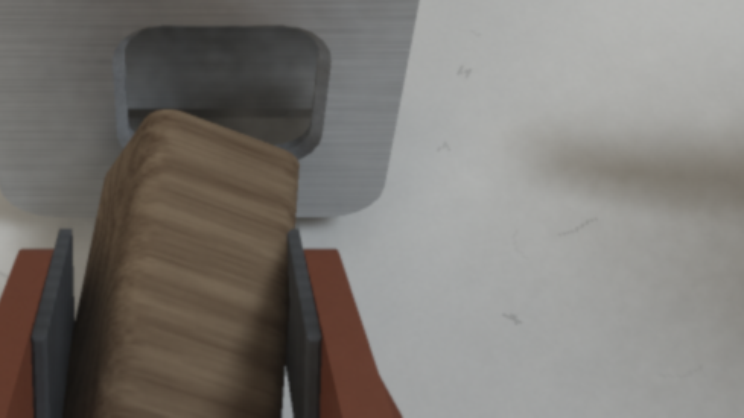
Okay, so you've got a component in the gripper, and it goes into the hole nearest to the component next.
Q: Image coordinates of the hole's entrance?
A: x=220, y=99
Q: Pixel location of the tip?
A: x=199, y=172
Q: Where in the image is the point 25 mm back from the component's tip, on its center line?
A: x=171, y=374
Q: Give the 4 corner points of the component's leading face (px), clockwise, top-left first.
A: x=156, y=100, x=309, y=157, x=238, y=235, x=96, y=186
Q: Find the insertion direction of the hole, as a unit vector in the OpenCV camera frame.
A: [0.00, -0.70, 0.71]
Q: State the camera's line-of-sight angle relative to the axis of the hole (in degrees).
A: 49°
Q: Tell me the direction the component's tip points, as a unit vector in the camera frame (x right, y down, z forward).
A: [0.12, -0.72, 0.68]
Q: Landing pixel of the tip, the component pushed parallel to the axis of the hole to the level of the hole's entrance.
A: x=199, y=141
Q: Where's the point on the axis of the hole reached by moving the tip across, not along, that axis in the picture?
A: x=221, y=130
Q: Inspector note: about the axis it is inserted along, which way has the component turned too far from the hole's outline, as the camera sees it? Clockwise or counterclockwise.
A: clockwise
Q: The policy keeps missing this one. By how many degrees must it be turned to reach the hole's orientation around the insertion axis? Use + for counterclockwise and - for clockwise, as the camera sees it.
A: 24°
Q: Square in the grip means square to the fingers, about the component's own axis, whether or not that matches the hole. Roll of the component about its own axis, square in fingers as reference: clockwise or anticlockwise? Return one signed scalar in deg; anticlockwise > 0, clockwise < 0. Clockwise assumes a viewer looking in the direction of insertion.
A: -24
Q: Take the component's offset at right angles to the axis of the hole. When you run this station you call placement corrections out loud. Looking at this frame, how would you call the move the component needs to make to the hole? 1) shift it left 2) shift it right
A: 2
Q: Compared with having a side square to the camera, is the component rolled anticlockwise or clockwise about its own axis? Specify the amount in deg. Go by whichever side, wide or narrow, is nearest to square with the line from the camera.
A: clockwise, 19°
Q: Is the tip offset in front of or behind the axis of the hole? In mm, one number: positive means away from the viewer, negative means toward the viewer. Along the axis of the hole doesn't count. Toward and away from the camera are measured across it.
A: 7.4
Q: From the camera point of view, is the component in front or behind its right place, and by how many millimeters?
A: Behind, 7.4 mm
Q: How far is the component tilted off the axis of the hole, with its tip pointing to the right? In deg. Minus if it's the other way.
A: 7
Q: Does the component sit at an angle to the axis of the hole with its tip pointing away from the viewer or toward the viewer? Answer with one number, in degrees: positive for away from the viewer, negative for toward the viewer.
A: -2
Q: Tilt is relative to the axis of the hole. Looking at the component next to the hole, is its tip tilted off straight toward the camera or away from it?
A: Its tip is tilted off toward the camera.
